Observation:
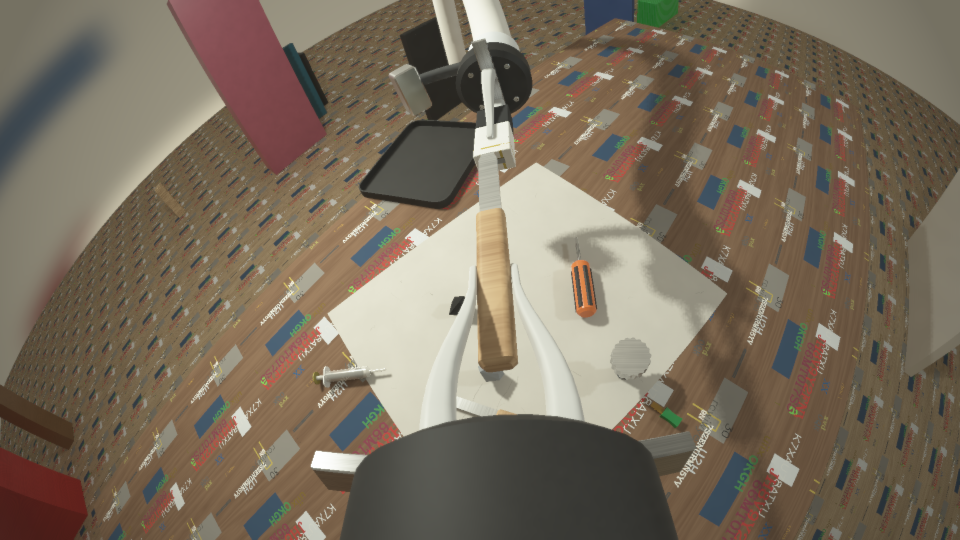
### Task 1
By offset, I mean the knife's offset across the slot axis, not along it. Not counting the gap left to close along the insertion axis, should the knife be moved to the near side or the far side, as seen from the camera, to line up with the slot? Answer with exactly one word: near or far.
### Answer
far
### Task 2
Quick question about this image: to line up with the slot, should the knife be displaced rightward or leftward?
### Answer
It should be displaced rightward.
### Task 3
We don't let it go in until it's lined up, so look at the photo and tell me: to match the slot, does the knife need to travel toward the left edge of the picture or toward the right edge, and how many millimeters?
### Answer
Toward the right edge, 4.7 mm
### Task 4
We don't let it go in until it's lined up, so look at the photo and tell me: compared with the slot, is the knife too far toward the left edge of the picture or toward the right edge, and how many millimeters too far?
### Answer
Toward the left edge, 4.7 mm
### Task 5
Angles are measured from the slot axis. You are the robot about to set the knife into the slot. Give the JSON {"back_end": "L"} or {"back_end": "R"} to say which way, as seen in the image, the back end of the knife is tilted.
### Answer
{"back_end": "R"}
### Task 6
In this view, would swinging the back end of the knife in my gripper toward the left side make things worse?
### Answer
No
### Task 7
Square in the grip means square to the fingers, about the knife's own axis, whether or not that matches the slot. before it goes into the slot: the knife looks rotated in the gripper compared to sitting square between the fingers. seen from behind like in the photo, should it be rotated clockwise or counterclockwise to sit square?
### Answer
clockwise
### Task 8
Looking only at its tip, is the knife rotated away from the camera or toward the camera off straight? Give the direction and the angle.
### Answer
Away from the camera, 2°
